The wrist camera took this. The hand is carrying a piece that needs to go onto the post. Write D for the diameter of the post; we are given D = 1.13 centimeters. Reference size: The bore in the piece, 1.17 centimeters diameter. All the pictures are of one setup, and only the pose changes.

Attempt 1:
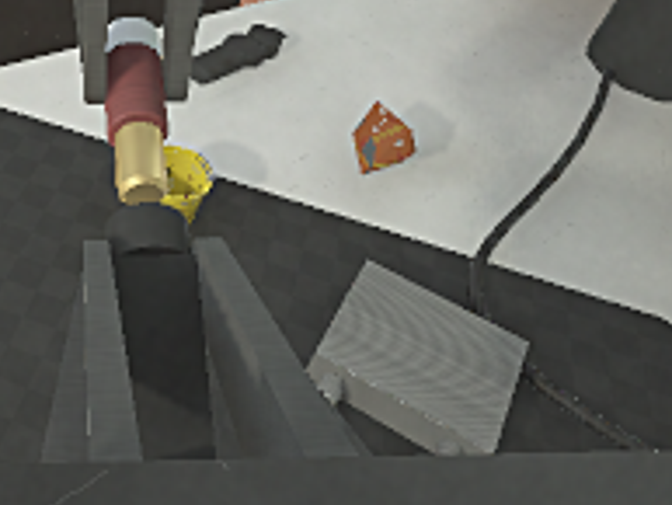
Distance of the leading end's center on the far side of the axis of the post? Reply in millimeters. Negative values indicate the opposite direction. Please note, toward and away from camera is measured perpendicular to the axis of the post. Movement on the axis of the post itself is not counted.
0.0
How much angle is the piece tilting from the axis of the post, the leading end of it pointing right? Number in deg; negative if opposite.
0
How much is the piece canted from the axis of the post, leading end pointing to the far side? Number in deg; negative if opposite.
0
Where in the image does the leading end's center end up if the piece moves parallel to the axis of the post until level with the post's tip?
[143, 195]
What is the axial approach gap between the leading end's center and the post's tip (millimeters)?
8.3

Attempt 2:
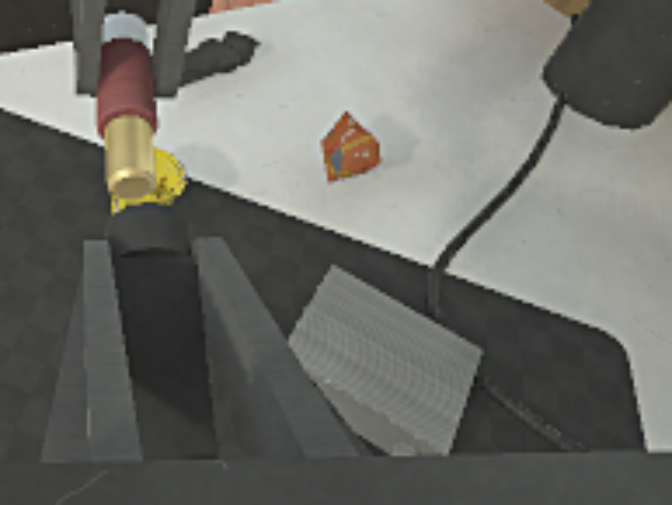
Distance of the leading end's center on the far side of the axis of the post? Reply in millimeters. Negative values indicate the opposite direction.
-1.0
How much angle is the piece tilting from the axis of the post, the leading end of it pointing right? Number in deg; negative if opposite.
-1
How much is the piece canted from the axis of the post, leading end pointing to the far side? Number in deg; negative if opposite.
-2
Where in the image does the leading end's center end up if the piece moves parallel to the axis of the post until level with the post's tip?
[141, 184]
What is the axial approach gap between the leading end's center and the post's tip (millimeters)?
11.2

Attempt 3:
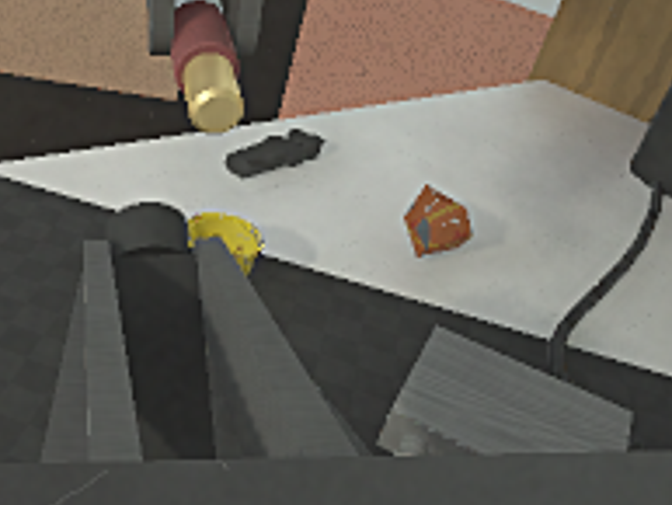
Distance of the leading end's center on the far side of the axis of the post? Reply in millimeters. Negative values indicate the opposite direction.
18.2
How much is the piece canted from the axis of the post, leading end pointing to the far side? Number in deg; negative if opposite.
-15
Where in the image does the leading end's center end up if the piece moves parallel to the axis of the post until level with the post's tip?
[143, 196]
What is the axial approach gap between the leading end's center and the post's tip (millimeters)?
10.7

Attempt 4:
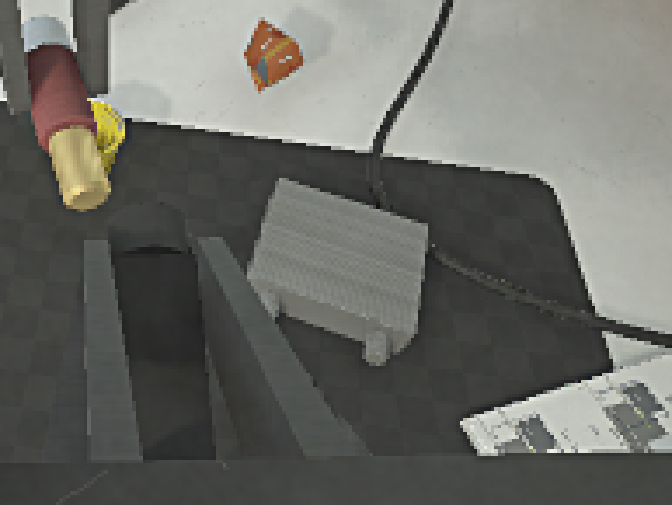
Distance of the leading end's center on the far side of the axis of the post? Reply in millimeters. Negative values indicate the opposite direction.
-5.9
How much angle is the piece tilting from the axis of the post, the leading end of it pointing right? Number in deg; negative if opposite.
12
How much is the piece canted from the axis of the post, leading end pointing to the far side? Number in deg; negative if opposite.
9
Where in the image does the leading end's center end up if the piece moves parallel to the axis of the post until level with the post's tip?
[128, 173]
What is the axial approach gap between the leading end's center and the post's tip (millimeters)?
14.0

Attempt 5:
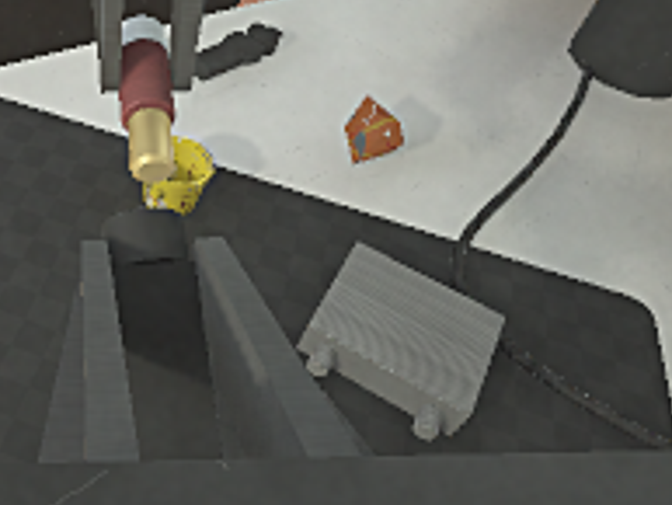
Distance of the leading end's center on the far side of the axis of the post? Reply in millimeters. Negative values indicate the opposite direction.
-18.5
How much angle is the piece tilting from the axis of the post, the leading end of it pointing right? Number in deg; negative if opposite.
-3
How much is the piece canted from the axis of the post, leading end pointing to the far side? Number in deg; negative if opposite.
-15
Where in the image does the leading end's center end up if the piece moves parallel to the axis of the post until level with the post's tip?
[133, 124]
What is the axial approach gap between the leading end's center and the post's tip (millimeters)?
28.6

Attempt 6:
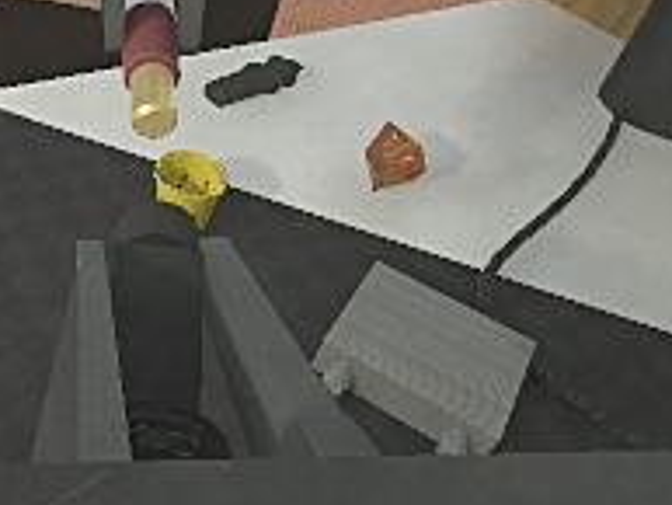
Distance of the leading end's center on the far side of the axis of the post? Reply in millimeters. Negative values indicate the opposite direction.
3.8
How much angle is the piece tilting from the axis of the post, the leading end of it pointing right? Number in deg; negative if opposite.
3
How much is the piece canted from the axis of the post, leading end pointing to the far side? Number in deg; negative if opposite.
10
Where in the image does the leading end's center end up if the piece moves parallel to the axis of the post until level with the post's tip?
[152, 136]
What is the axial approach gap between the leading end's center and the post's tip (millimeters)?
31.0

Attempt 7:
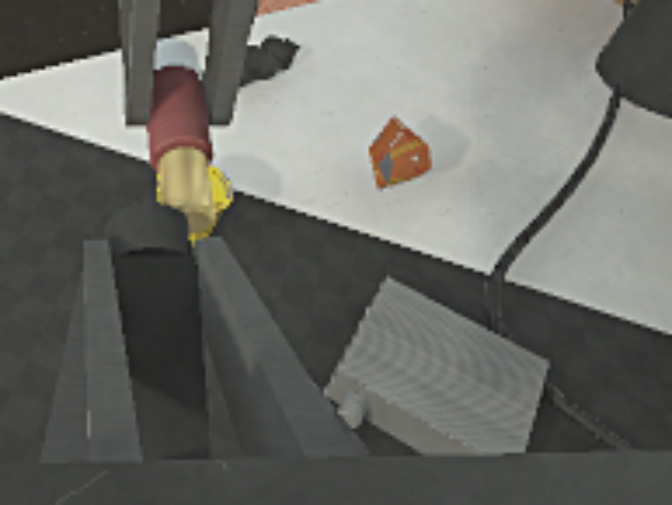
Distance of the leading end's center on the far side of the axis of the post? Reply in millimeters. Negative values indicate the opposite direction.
-3.8
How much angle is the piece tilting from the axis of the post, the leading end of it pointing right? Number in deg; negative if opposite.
1
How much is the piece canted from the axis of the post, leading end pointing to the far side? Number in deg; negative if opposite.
-1
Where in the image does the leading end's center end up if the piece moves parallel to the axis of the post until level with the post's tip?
[146, 218]
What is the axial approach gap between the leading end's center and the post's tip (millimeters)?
2.0

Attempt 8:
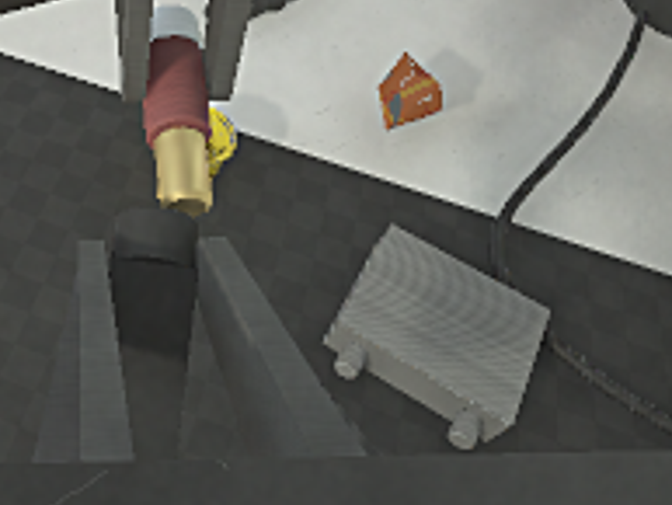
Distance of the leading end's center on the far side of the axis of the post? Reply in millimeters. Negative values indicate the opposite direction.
0.3
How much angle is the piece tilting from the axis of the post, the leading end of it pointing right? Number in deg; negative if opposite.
10
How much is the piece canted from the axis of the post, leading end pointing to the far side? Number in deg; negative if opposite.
-5
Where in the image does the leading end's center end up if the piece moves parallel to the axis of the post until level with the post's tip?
[156, 211]
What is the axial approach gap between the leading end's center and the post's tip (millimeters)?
2.8
